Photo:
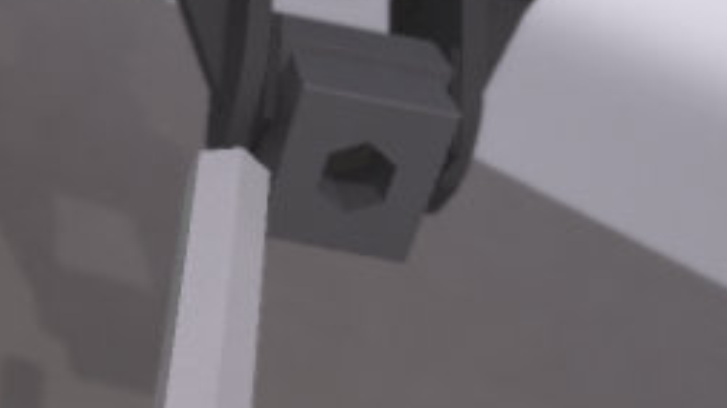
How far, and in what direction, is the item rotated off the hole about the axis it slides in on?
5 degrees clockwise
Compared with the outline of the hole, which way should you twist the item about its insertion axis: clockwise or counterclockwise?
Twist it counterclockwise.
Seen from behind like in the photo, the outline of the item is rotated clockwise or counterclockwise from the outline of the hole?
clockwise
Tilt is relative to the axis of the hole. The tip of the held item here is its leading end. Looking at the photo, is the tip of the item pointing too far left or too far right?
It's pointing too far right.
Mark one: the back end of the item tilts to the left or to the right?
left
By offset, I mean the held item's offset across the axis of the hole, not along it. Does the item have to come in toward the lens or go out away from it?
out
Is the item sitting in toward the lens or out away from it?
in
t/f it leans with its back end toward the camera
false
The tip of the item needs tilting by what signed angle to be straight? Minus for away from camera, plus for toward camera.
-17°
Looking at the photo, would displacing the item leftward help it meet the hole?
No
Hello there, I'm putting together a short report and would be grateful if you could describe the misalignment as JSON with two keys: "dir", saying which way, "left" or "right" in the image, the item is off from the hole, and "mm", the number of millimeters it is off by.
{"dir": "left", "mm": 14.3}
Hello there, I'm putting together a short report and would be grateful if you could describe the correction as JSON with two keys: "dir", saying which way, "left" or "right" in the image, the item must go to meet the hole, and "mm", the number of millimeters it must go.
{"dir": "right", "mm": 14.3}
